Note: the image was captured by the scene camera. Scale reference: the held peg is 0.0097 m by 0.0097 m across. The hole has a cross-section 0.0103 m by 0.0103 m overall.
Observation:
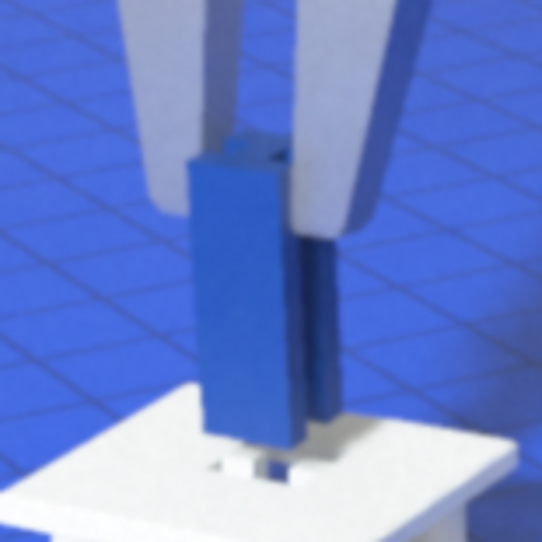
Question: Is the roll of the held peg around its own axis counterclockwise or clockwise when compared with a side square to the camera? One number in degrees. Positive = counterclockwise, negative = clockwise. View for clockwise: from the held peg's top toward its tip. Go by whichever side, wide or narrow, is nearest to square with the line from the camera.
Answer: -32

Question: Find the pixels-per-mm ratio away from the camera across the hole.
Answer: 3.8

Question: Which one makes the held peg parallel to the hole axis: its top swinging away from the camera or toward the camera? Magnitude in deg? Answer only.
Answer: away, 2°

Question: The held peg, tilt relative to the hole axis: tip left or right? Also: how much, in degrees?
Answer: right, 1°

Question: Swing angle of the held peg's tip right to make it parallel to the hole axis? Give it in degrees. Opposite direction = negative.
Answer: -1

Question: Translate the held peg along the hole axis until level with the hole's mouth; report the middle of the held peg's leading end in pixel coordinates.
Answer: (273, 463)

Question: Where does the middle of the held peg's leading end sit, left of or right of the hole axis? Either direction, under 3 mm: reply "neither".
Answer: neither

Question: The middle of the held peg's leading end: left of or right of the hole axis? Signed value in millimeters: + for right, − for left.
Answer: 0

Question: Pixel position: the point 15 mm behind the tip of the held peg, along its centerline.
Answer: (265, 274)

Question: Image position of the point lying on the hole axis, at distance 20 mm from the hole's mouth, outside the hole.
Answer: (273, 258)

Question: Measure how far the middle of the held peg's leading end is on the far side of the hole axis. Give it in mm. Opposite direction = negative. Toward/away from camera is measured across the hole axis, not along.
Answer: -1

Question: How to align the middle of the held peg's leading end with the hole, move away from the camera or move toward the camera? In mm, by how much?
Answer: away, 1 mm

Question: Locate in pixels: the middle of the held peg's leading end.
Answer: (272, 423)

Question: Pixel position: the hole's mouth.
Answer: (278, 460)

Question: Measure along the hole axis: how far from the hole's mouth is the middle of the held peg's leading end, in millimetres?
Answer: 4 mm

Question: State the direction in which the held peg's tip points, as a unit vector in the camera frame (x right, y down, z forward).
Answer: [0.09, 0.90, 0.43]

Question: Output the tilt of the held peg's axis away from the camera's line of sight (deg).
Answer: 67°

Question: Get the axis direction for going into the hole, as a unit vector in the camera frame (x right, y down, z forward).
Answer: [0.06, 0.91, 0.40]
